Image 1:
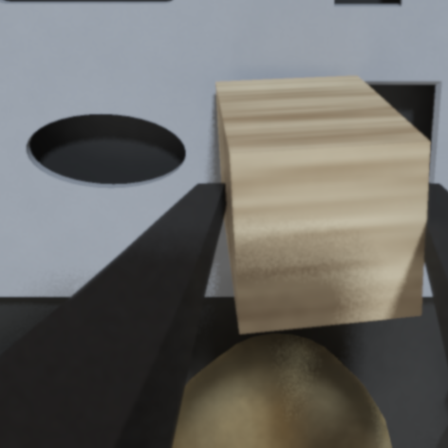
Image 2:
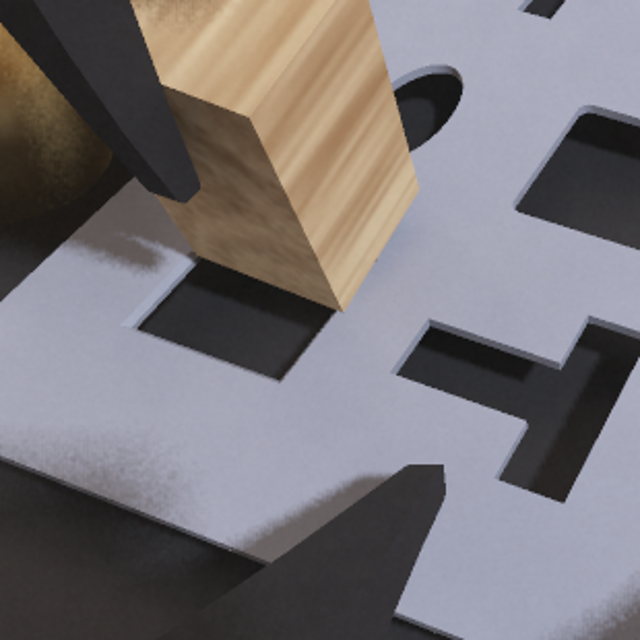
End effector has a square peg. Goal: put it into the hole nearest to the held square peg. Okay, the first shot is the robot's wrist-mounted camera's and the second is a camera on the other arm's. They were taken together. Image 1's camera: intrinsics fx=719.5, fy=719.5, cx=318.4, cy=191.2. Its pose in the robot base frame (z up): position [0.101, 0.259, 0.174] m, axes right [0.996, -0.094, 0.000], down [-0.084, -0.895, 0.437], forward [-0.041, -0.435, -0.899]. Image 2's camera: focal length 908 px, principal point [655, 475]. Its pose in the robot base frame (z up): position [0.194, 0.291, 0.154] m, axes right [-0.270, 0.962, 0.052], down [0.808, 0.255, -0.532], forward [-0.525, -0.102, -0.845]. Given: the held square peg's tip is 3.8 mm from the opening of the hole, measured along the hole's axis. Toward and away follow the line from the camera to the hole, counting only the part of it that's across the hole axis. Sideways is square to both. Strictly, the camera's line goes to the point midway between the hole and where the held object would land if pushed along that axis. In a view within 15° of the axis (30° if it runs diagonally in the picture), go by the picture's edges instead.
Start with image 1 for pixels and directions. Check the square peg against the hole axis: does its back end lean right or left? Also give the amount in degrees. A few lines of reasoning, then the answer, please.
Leading end at [289, 146]
30 mm back along its center line: [313, 199]
If it were straight, that would be at [282, 215]
The difference has a component of 31.9 px right
At about 5.99 px/mm, that's 31.9 / 5.99 = 5.3 mm
Its back end leans asin(5.3 / 30) = 10° that way, so its leading end points left
=> 10° right

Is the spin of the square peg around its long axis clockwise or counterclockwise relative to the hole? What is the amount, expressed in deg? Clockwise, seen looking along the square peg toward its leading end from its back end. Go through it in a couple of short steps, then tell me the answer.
Across its leading end, its midline runs from [219, 150] to [356, 142]
Matched to the hole, that would run from [219, 150] to [356, 142]
So it's rolled about 0°
=> 0°

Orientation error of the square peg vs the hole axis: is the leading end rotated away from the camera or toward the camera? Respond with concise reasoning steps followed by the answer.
Leading end at [289, 146]
30 mm back along its center line: [313, 199]
If it were straight, that would be at [282, 215]
The difference has a component of 12.7 px toward the camera
At about 5.34 px/mm, that's 12.7 / 5.34 = 2.4 mm
Its back end leans asin(2.4 / 30) = 5° that way, so its leading end points away from the camera
=> away

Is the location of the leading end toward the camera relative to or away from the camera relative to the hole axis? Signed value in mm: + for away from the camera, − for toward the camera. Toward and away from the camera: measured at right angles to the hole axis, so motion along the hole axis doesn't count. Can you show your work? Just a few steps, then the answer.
Image 1: leading end at [289, 146], hole at [363, 151]
Image 2: leading end at [311, 221], hole at [253, 291]
Let g be the gap along the axis, d the offset away from image 1's camera, and s the offset to the right in image 1
s ≈ -15.5 mm
In image 1 it looks -3.3 mm out along the axis: 0.39 g + 0.91 d + 0.12 s = -3.3
In image 2 it looks 8.0 mm out along the axis: 0.73 g + 0.52 d - 0.45 s = 8.0
Solving: g = 3.6 mm, d = -3.1 mm
=> -3.1
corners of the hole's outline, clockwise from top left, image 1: [294, 86], [436, 86], [427, 212], [296, 212]
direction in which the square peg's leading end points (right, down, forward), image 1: [-0.17, -0.35, 0.92]
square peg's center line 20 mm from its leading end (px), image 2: [274, 143]
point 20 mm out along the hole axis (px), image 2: [211, 200]
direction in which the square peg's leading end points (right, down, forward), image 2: [-0.07, 0.36, 0.93]
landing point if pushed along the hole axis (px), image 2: [316, 237]
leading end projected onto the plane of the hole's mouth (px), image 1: [289, 139]
